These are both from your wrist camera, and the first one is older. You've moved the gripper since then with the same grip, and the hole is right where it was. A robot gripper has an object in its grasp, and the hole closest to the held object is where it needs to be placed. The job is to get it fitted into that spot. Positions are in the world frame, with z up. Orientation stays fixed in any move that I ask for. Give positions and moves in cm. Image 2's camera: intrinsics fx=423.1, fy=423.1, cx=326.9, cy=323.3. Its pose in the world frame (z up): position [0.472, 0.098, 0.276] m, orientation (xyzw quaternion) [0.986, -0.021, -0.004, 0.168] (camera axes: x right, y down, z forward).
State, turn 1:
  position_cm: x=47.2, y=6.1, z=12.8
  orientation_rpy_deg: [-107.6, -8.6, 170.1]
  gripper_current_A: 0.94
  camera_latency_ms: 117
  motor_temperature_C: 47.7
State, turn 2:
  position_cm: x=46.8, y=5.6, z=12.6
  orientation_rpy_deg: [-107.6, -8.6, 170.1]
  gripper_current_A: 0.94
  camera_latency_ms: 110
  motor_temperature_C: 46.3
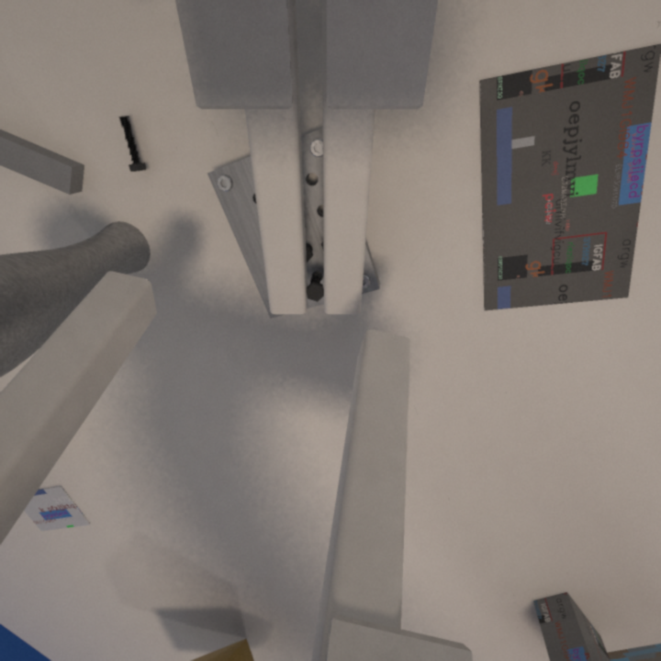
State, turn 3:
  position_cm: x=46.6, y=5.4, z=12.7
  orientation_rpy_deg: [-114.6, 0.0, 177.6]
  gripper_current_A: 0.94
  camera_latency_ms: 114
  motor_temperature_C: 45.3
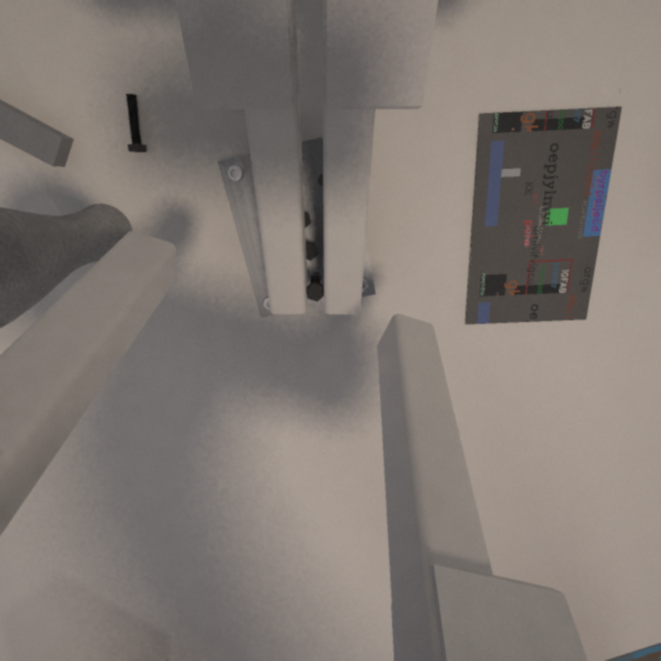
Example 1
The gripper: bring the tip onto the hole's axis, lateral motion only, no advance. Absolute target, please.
x=46.6, y=5.4, z=12.7
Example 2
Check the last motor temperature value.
45.3 C
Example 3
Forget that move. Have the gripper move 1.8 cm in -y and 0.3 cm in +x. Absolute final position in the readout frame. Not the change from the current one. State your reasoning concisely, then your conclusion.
Now at x=46.6, y=5.4, z=12.7
Move by x=0.3, y=-1.8, z=0.0
x: 46.6 + 0.3 = 46.9
y: 5.4 - 1.8 = 3.6
z: 12.7 + 0.0 = 12.7
So: x=46.9, y=3.6, z=12.7
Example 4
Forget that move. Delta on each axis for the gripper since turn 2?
x=-0.2, y=-0.2, z=0.1
